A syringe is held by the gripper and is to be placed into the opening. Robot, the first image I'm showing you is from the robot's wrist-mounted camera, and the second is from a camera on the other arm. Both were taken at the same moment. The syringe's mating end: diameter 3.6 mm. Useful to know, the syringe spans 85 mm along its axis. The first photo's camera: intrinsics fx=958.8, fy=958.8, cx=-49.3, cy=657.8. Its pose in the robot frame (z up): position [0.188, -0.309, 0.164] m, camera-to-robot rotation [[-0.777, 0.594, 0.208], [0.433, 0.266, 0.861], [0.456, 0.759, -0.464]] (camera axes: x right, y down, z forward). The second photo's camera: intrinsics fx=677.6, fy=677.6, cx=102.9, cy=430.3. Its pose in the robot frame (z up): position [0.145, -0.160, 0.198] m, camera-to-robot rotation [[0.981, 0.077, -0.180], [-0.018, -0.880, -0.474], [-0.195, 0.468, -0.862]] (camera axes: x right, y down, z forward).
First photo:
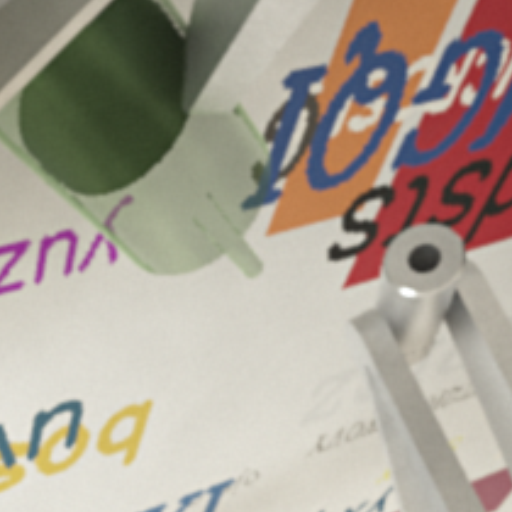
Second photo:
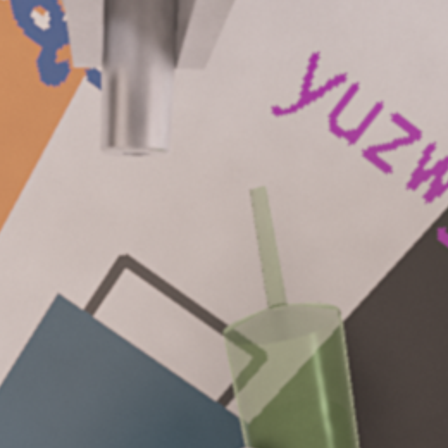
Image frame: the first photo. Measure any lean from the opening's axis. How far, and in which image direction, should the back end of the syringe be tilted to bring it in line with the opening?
18° to the right

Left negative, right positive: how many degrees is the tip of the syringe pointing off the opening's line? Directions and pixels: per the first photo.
18°

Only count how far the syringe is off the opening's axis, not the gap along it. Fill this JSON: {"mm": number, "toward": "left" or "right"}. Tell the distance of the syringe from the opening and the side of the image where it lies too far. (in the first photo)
{"mm": 23.7, "toward": "left"}

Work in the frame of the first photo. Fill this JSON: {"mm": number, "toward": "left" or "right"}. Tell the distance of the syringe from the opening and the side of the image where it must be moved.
{"mm": 23.7, "toward": "right"}
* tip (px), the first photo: [254, 269]
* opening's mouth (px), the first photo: [424, 258]
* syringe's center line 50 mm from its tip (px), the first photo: [96, 87]
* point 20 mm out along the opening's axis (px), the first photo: [446, 183]
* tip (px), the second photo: [257, 188]
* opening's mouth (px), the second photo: [135, 153]
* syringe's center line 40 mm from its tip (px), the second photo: [293, 398]
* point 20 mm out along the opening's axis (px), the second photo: [130, 284]
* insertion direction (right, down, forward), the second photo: [0.03, -0.96, -0.27]
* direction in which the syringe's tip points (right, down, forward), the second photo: [-0.26, -0.89, -0.39]
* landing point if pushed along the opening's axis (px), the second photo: [259, 164]
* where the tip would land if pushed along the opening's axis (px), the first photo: [255, 281]
